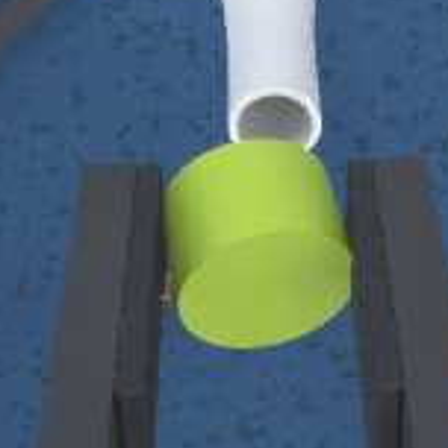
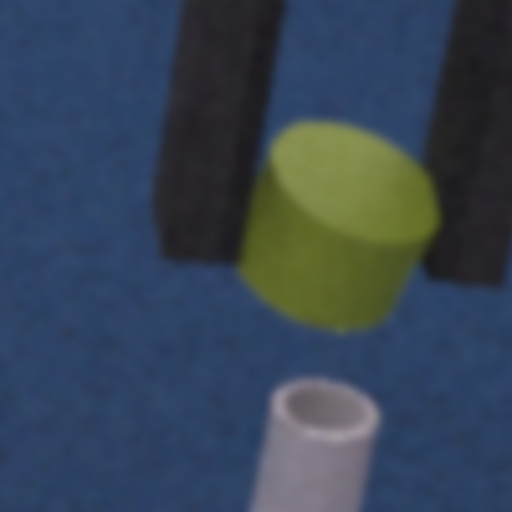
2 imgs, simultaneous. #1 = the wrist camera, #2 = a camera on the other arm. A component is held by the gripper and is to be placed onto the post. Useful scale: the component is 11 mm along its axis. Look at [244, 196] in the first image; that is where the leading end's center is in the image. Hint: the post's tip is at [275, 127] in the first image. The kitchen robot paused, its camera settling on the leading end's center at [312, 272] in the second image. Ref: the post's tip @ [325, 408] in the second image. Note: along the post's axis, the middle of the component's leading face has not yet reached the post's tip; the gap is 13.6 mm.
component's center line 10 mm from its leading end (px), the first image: [266, 280]
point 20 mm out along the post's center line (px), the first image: [280, 257]
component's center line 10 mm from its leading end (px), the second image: [352, 191]
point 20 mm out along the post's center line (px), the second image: [362, 225]
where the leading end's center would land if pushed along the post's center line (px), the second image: [289, 395]
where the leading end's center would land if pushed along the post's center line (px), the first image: [243, 113]
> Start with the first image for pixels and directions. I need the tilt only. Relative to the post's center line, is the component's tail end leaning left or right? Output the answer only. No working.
right
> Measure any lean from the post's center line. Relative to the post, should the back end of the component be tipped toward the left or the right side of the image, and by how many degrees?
Toward the left side, 11 degrees
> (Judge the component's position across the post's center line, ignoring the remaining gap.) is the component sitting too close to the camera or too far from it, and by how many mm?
too close to the camera, 2.0 mm
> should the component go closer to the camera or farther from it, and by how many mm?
farther from the camera, 2.0 mm
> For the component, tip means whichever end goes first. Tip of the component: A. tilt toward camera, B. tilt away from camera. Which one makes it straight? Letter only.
B
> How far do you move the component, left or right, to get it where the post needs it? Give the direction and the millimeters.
3.3 mm right
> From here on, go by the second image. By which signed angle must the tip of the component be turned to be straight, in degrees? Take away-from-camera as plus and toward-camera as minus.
-7°
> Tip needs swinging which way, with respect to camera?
Toward the camera.
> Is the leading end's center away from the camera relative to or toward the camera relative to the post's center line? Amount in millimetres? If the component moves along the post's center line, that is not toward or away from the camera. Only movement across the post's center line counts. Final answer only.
1.1 mm away
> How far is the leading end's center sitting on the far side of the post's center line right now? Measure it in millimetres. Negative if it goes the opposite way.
1.1
